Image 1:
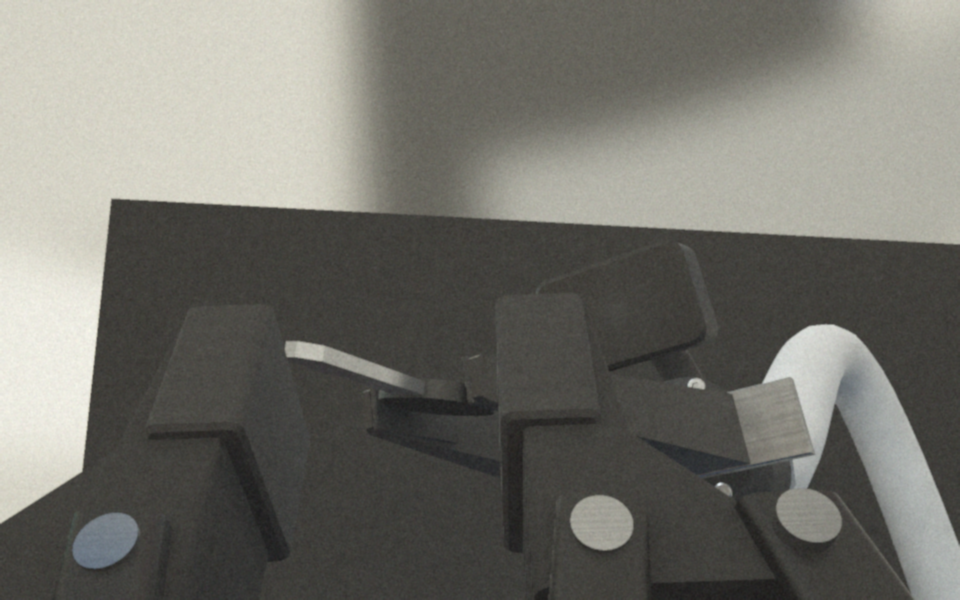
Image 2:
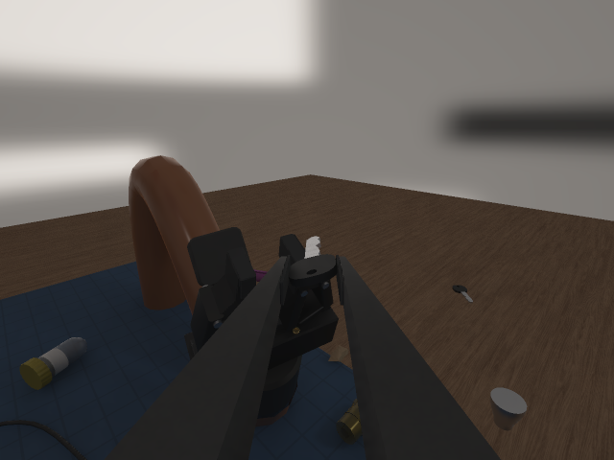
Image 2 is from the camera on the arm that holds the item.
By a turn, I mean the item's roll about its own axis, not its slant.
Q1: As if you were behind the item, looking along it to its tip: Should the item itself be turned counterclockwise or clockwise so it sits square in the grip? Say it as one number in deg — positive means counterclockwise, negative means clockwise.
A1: -15
